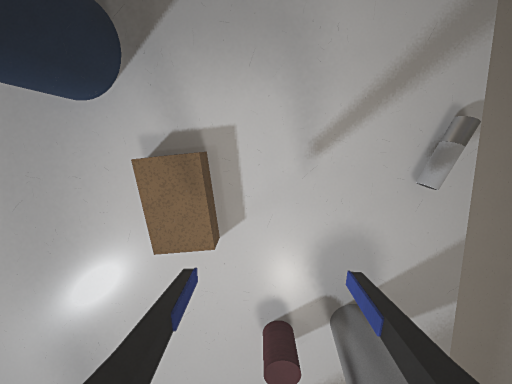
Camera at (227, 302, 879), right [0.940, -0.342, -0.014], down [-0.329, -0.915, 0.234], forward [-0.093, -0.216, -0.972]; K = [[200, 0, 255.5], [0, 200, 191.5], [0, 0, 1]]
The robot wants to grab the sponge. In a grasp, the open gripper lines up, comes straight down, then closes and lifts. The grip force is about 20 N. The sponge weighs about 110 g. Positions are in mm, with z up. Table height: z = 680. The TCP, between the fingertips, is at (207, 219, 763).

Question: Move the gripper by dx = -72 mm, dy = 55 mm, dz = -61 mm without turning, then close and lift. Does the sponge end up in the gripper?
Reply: Yes

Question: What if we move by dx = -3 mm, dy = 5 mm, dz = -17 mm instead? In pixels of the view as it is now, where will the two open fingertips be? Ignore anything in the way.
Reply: (198, 255) and (331, 257)

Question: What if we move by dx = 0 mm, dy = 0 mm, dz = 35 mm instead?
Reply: (176, 320) and (377, 324)
